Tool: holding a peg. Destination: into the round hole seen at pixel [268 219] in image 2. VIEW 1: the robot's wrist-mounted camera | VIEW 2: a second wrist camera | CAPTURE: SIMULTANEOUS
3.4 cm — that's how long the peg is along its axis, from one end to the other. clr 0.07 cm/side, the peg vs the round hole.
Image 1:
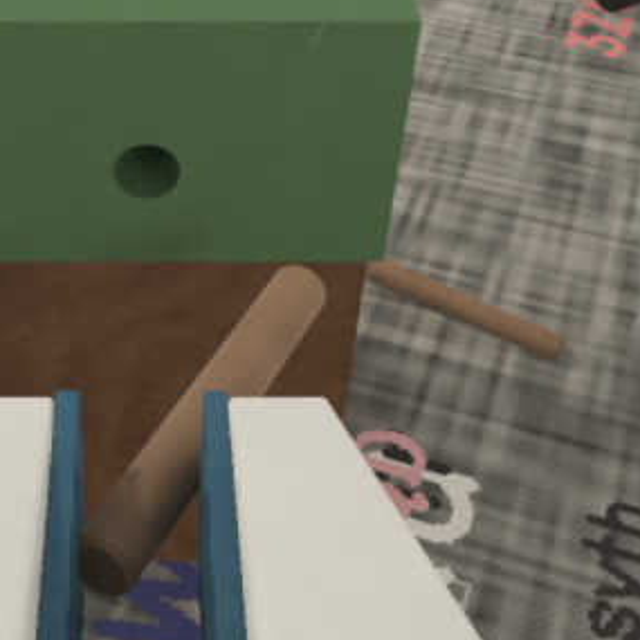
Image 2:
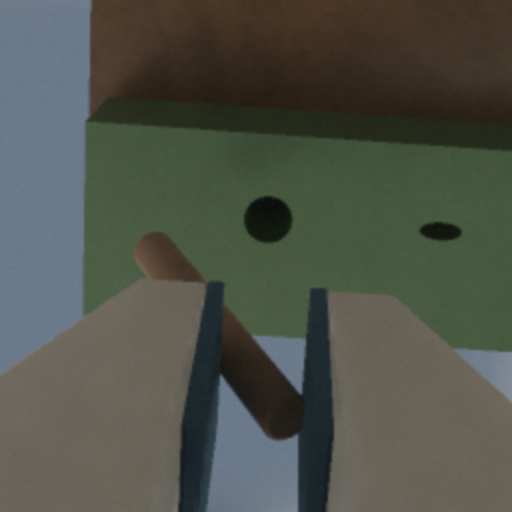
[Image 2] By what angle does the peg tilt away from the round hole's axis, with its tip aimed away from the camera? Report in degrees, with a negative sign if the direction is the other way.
-4

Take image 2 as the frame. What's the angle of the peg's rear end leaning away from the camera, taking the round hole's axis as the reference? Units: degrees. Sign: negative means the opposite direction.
4

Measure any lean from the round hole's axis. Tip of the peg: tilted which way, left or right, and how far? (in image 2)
27° to the left

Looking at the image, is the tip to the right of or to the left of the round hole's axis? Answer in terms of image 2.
Left

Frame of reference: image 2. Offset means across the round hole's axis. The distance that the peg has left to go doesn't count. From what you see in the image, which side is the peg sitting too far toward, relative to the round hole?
The left
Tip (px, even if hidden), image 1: x=300, y=287
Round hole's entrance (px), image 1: x=146, y=172
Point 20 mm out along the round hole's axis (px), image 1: x=147, y=331
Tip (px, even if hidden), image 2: x=152, y=248
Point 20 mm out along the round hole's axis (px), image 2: x=264, y=272
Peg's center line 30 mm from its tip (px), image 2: x=270, y=397
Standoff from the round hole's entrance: 15 mm
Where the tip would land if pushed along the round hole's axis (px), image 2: x=167, y=211
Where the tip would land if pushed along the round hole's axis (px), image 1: x=284, y=173

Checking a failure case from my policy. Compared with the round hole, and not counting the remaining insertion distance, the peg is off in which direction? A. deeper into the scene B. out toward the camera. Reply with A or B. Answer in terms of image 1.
A
